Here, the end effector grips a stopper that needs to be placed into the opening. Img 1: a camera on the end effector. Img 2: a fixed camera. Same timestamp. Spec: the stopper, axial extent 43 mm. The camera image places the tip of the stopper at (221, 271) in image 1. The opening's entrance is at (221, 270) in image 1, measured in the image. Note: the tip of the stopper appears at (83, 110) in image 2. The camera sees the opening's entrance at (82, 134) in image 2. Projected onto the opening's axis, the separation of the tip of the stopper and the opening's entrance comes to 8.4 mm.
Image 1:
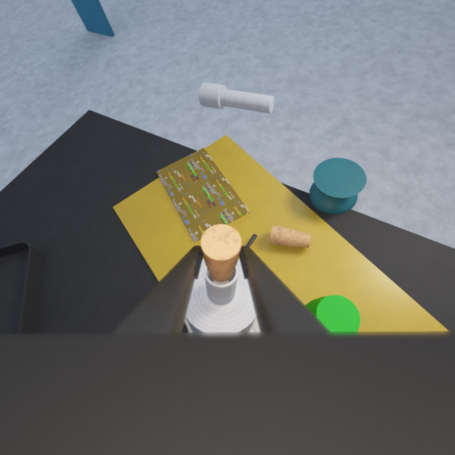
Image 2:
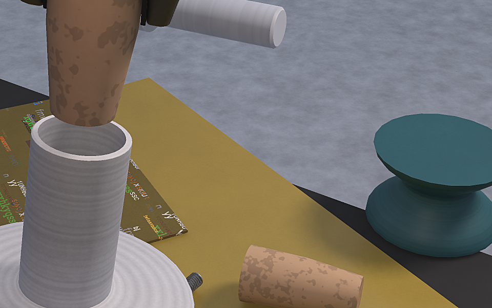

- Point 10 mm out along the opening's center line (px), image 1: (221, 264)
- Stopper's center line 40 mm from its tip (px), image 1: (221, 244)
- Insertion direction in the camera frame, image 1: [-0.02, 0.53, 0.85]
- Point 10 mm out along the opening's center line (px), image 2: (86, 97)
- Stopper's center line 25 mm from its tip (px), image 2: (93, 11)
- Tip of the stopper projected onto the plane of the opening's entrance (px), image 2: (79, 141)
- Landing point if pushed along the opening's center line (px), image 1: (221, 275)

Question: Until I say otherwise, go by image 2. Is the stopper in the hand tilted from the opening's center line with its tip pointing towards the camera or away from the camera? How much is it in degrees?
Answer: Away, 2°

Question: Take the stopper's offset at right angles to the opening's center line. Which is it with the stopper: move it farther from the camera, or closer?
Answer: Move it farther from the camera, 4 mm.

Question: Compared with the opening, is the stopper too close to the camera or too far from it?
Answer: Too close

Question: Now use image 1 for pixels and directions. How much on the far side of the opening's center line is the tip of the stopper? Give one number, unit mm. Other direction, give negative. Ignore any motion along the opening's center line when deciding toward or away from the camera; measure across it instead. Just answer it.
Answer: -4

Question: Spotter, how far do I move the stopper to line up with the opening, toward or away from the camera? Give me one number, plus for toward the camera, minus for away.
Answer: -4 mm
